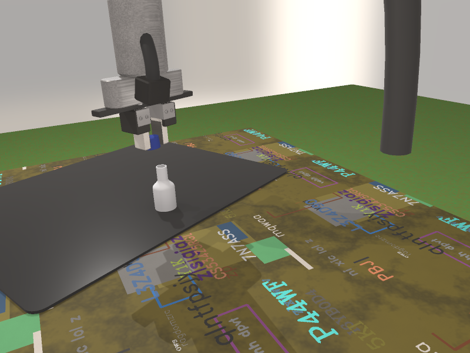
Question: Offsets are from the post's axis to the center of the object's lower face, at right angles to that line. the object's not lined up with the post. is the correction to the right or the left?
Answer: to the right
